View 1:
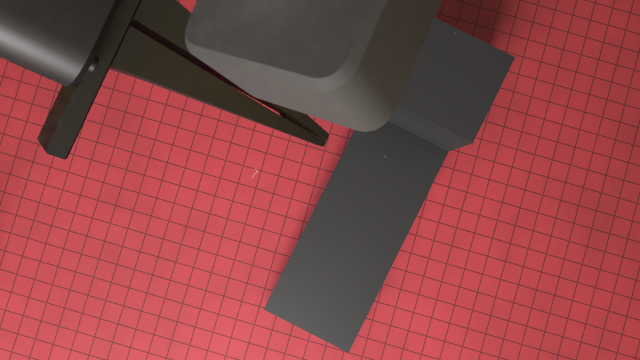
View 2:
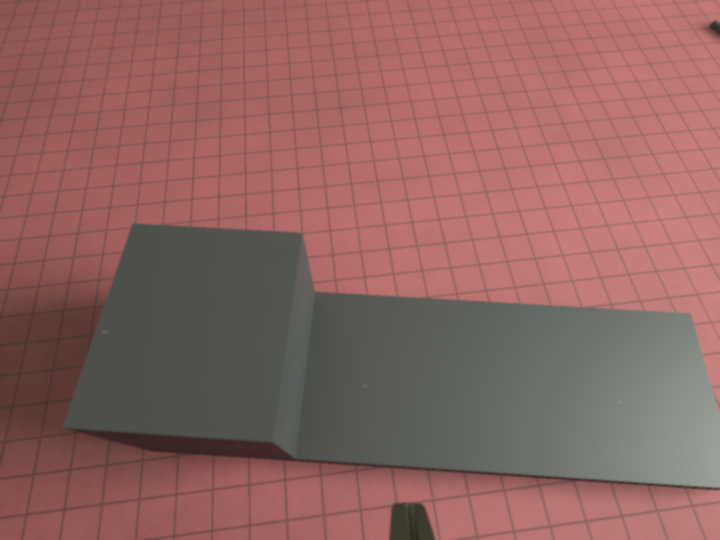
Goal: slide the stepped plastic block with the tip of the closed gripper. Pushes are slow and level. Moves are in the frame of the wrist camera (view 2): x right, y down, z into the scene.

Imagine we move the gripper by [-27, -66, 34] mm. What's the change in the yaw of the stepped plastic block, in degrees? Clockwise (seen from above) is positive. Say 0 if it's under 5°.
0

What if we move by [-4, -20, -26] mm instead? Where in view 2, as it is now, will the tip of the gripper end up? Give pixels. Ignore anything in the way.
[397, 467]
